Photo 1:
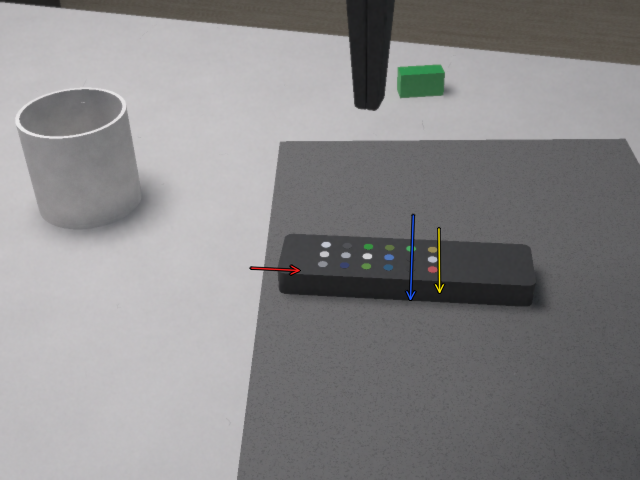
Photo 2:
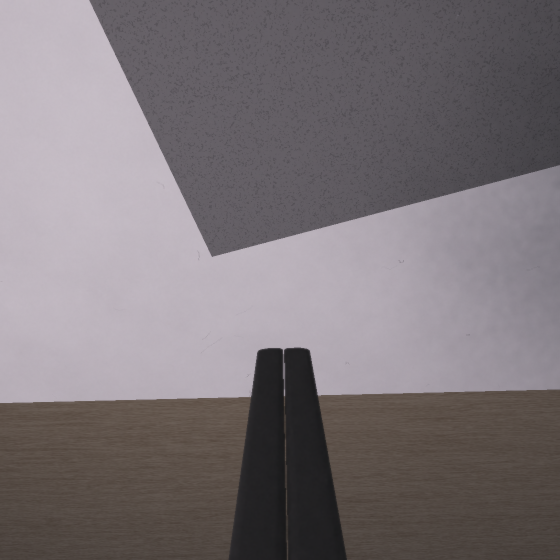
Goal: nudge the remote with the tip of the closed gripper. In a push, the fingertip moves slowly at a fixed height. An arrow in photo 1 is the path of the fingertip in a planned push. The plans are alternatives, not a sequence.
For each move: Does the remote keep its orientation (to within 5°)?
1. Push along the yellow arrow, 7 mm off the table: No.
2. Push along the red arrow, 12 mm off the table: Yes.
